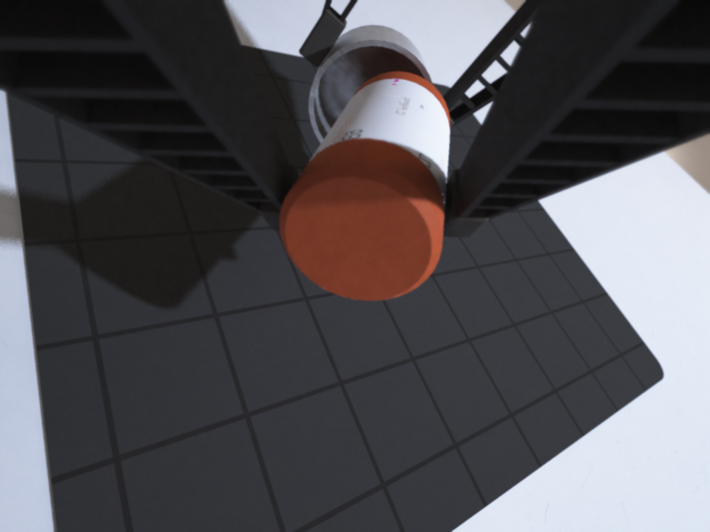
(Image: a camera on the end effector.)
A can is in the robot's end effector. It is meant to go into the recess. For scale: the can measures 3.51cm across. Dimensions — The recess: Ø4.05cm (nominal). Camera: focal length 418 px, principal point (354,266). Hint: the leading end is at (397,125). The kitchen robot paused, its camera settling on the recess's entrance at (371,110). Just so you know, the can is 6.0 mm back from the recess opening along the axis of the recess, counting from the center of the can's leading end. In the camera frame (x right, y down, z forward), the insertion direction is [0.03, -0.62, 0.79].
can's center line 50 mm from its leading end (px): (373,196)
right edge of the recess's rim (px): (430,104)
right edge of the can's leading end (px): (443,123)
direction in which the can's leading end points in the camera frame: [0.20, -0.61, 0.77]
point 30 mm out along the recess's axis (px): (372,143)
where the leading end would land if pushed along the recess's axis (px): (396,119)

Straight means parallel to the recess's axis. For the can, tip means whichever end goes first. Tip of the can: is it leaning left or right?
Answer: Right.

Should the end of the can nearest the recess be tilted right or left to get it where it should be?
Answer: left

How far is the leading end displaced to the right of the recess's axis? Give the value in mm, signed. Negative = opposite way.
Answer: 8.3

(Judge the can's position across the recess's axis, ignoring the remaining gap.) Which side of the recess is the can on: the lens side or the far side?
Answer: the far side

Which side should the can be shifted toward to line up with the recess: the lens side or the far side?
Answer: the lens side
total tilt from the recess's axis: 9.6°
